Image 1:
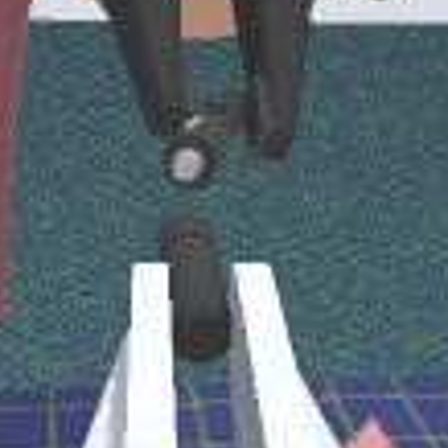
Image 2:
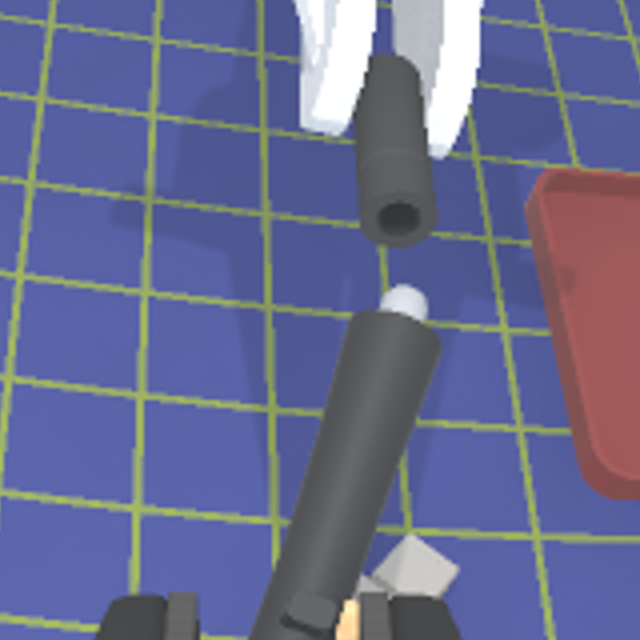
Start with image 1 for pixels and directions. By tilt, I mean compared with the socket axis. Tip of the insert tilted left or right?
Left
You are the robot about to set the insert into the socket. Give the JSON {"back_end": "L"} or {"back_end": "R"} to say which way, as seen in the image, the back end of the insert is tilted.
{"back_end": "R"}
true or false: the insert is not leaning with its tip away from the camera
true
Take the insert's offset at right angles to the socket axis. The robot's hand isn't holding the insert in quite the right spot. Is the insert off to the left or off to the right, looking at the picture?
It's off to the right.
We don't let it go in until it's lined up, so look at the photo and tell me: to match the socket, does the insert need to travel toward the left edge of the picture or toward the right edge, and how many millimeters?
Toward the left edge, 1.7 mm
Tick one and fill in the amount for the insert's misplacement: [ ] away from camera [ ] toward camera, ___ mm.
Toward camera, 3.1 mm
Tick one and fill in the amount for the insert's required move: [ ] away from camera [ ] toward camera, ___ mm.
Away from camera, 3.1 mm
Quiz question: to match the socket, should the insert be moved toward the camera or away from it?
Away from it
